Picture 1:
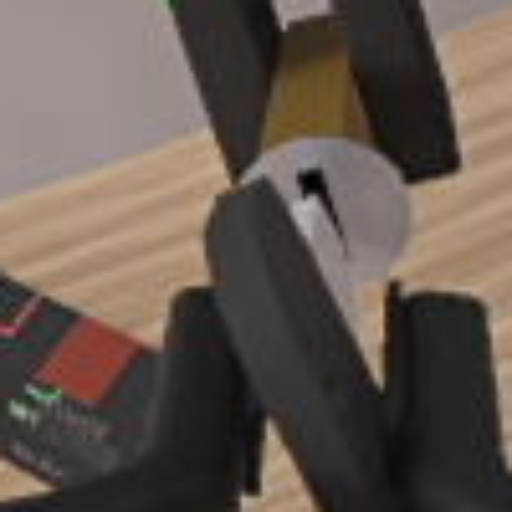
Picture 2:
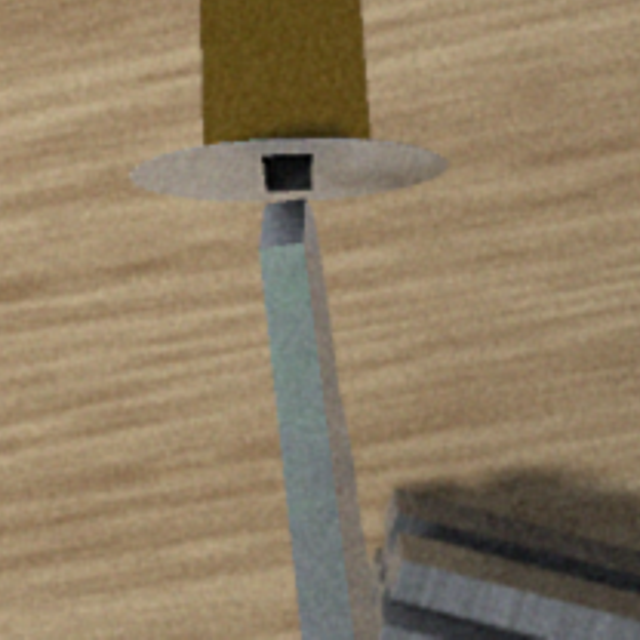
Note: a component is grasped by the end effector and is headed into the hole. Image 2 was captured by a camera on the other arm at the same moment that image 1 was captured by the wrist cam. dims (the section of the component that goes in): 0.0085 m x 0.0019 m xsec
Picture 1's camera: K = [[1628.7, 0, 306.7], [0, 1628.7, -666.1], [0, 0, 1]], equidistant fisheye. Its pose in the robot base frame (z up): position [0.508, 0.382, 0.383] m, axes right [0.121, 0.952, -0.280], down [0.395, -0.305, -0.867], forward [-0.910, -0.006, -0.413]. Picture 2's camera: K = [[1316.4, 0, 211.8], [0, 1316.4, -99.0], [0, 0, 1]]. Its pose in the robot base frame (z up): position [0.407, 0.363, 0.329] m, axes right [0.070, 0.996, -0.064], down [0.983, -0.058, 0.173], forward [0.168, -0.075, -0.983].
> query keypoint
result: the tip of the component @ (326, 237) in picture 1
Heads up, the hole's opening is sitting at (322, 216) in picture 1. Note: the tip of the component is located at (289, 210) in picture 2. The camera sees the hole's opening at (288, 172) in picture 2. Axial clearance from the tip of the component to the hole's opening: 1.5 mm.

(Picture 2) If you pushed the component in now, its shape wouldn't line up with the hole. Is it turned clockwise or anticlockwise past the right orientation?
It's turned anticlockwise past it.

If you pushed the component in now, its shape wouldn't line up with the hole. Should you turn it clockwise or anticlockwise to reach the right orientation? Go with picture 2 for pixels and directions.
Turn it clockwise.

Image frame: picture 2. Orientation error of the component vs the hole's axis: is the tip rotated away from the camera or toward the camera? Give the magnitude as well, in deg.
Away, 9.9°

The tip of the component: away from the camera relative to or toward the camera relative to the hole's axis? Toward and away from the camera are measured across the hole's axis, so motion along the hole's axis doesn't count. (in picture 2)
Away

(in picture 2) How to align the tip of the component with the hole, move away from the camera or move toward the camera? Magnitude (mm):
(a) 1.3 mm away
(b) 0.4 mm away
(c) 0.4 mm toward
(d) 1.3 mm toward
d

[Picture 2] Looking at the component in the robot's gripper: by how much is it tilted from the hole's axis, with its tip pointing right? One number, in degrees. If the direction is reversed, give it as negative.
-4.3

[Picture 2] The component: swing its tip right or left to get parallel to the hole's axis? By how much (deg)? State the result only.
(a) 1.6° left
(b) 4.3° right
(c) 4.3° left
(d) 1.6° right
b

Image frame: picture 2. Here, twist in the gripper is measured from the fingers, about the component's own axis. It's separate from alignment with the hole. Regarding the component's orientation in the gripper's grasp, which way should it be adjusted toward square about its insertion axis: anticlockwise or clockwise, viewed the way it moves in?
Clockwise
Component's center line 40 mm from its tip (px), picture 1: (318, 391)
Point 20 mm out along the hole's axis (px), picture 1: (311, 325)
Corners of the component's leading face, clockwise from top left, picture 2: (264, 204), (305, 197), (314, 215), (274, 221)
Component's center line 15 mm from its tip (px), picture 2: (334, 570)
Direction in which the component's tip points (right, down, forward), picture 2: [-0.09, -0.84, 0.54]
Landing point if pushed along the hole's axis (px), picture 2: (288, 178)
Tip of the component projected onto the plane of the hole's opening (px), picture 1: (327, 230)
